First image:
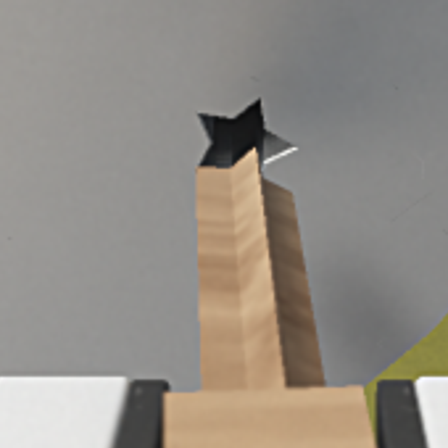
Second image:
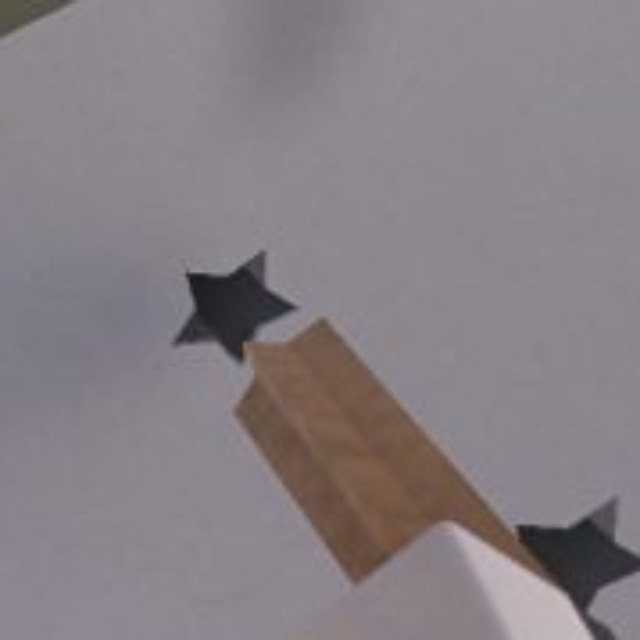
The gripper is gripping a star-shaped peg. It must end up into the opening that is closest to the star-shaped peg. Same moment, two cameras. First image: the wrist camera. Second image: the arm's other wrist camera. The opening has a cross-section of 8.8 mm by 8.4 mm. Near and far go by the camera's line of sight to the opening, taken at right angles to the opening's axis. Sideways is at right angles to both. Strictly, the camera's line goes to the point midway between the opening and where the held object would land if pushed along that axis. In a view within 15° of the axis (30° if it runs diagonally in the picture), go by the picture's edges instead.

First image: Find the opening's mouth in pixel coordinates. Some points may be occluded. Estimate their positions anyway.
(241, 145)
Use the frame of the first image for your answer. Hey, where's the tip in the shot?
(239, 194)
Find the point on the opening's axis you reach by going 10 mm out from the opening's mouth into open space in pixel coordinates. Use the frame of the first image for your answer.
(238, 196)
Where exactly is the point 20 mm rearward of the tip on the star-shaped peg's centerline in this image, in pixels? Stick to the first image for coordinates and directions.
(250, 314)
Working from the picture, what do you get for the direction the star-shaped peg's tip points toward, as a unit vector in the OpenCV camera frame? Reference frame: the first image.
[-0.05, -0.41, 0.91]
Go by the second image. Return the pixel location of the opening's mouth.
(233, 308)
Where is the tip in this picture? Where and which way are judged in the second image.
(292, 375)
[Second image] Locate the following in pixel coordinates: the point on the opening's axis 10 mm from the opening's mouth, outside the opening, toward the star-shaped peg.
(295, 377)
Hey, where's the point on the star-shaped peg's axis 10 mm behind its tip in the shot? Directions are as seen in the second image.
(355, 454)
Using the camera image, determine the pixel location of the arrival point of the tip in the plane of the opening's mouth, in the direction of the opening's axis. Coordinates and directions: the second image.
(232, 308)
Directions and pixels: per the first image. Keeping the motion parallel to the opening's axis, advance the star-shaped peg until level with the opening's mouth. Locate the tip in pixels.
(241, 145)
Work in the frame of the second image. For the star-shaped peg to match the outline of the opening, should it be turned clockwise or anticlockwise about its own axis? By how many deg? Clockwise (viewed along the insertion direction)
clockwise, 3°
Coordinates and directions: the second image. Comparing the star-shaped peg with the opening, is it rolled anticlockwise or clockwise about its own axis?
anticlockwise
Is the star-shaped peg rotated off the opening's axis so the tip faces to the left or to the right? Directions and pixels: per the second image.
right
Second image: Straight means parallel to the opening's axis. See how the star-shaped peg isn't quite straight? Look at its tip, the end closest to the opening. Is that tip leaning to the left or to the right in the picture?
Right
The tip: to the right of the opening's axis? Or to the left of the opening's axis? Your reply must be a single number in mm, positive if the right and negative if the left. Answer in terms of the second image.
0.0
